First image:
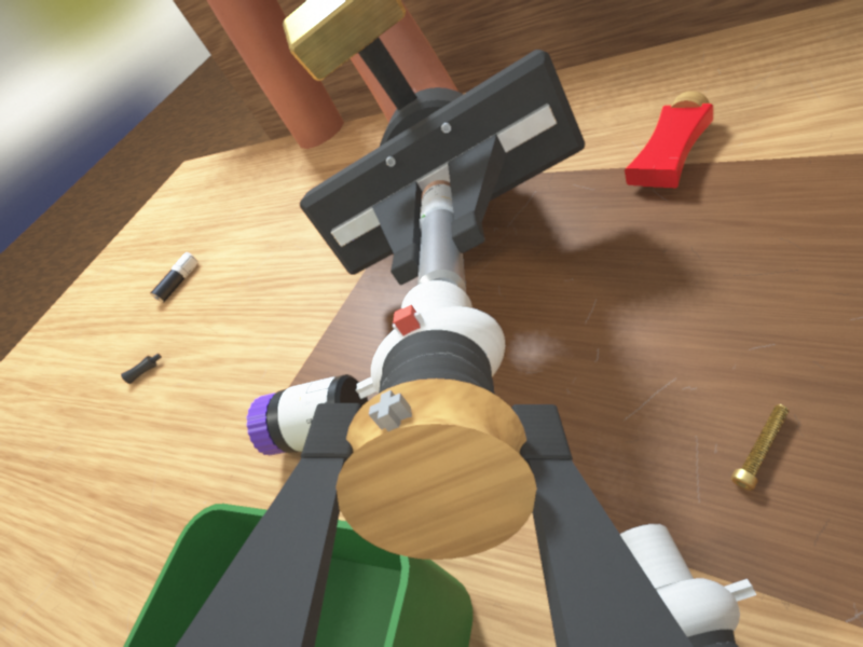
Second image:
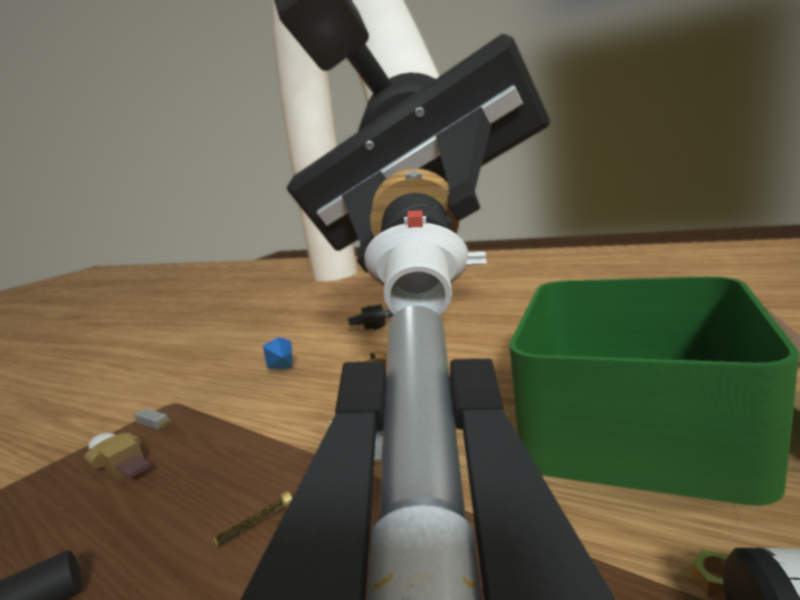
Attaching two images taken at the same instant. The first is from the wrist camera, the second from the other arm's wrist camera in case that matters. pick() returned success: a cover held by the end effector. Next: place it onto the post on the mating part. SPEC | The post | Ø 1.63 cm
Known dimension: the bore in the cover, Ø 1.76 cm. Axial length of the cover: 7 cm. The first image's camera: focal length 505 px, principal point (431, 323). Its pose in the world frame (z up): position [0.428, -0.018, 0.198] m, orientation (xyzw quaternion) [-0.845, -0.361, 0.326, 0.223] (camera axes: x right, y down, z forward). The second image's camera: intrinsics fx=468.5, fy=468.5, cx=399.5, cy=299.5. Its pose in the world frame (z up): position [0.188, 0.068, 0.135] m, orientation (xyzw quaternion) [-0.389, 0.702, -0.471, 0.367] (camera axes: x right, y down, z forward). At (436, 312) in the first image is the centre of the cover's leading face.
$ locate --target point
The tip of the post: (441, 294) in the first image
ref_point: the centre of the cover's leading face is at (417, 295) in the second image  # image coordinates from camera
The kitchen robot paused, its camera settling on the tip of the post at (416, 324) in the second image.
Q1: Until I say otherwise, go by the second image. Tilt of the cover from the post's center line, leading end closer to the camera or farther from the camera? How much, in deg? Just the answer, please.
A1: 0°
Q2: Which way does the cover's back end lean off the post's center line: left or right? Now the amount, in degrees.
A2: 0°
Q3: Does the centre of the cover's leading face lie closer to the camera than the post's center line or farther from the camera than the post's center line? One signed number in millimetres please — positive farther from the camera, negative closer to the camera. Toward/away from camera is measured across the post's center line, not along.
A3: -1.6
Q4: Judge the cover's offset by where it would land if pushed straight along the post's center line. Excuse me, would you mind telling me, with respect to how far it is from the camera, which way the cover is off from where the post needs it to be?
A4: Too near the camera
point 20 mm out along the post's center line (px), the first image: (442, 326)
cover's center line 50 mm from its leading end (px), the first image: (436, 424)
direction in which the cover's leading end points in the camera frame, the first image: [0.01, -0.52, 0.85]
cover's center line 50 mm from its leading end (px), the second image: (415, 229)
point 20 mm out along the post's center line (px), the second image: (414, 289)
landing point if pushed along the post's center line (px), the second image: (418, 320)
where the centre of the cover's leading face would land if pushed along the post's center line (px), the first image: (437, 291)
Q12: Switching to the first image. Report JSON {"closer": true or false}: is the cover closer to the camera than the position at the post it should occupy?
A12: {"closer": true}
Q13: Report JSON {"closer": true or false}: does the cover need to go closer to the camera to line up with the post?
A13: {"closer": false}
